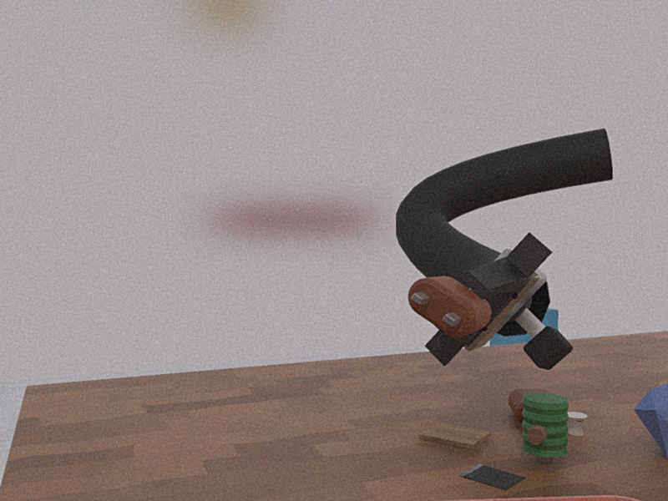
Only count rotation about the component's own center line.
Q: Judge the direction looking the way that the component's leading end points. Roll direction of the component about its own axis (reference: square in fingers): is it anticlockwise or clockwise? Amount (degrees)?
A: clockwise, 11°
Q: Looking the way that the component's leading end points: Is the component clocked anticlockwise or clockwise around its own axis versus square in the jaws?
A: clockwise
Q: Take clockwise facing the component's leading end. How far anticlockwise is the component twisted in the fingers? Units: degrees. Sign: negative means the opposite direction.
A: 11
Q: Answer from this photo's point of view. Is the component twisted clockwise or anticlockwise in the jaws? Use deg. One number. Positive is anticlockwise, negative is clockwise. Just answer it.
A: 11
